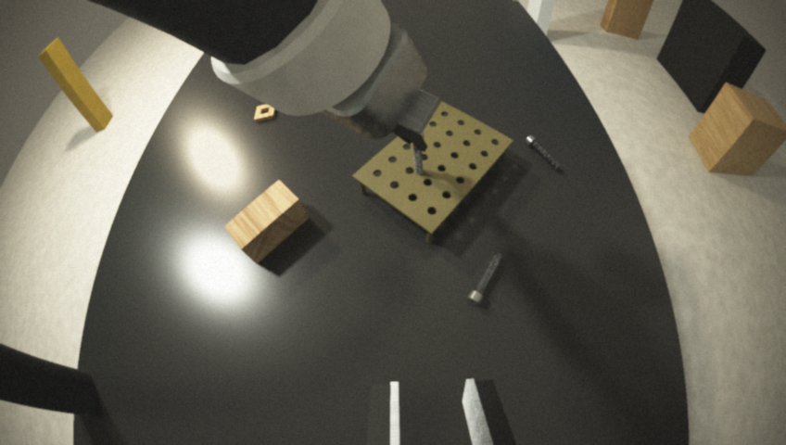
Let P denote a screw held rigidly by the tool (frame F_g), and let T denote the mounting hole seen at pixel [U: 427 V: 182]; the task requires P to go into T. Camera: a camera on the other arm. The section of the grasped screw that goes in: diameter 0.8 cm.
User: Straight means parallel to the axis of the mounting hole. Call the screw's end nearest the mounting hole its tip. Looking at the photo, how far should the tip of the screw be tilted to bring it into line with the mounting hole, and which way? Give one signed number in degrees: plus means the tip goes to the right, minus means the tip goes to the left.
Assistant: -3°

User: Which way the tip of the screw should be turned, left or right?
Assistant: It should be turned to the left.

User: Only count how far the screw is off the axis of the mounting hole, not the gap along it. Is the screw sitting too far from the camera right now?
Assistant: Yes

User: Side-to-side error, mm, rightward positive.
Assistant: -8.6 mm
